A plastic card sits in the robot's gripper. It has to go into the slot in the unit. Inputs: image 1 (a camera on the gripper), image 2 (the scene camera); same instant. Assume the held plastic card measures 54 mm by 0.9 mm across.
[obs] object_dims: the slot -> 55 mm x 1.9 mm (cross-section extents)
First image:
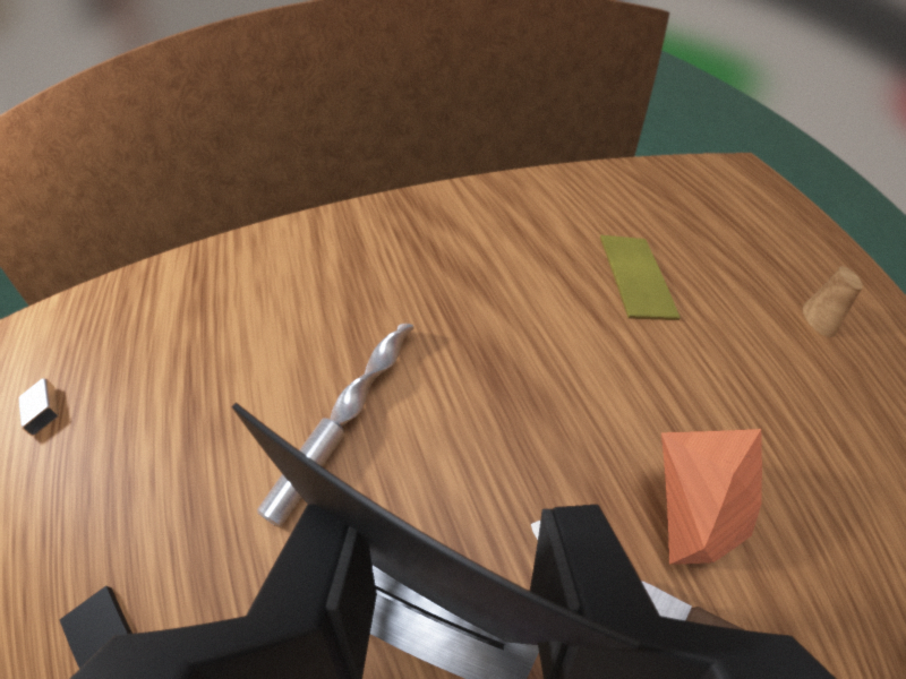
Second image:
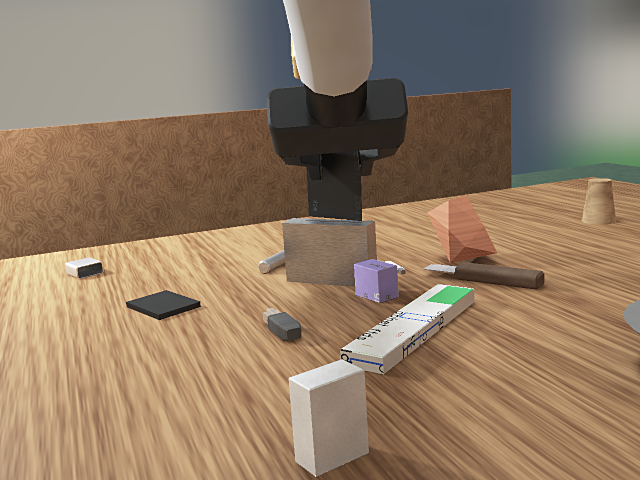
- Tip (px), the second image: [334, 218]
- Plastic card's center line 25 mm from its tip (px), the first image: [422, 587]
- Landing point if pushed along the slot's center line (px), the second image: [335, 220]
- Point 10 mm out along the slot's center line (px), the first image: [414, 606]

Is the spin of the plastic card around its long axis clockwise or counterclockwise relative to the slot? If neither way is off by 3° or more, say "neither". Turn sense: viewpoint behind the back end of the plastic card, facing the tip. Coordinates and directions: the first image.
Clockwise

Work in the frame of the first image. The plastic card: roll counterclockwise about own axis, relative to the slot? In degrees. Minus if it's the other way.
-5
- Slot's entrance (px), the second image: [332, 221]

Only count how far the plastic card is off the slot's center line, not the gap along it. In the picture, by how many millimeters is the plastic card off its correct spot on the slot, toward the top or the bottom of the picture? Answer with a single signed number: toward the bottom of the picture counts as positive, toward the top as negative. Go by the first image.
-4.0 mm

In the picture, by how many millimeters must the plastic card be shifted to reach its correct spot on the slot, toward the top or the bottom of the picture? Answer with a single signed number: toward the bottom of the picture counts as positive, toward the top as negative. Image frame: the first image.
+4.0 mm
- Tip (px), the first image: [424, 595]
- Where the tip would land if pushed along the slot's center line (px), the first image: [424, 596]
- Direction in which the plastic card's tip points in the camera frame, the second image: [0.04, 0.97, 0.25]
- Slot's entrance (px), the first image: [416, 609]

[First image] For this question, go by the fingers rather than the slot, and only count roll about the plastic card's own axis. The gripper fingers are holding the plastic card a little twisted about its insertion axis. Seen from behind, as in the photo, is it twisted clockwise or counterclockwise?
Clockwise

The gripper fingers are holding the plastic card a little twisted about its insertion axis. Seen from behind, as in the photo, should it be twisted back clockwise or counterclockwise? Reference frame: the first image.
Counterclockwise

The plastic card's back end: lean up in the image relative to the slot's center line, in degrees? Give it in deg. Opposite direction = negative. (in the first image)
-1

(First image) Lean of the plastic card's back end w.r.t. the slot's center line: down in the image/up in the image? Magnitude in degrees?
1° down

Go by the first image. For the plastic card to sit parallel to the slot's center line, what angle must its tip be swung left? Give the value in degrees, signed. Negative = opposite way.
-1

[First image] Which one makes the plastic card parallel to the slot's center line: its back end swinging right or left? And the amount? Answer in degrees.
1° left
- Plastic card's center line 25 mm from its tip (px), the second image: [333, 190]

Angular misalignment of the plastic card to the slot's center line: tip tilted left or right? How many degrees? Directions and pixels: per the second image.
1° left

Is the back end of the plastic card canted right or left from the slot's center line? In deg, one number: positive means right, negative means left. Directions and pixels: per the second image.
1
